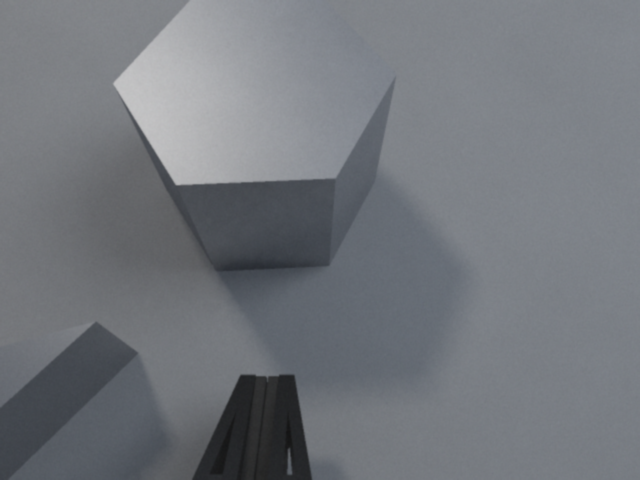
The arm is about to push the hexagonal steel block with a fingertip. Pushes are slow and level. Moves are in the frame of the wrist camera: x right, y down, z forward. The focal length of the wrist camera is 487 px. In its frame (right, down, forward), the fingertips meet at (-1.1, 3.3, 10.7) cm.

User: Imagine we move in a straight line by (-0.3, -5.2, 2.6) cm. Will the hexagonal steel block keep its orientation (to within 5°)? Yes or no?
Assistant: Yes

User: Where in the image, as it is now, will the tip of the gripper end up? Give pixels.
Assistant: (266, 168)

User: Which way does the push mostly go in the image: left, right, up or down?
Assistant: up

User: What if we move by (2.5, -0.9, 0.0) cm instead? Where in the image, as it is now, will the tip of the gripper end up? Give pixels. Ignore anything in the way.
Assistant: (383, 345)
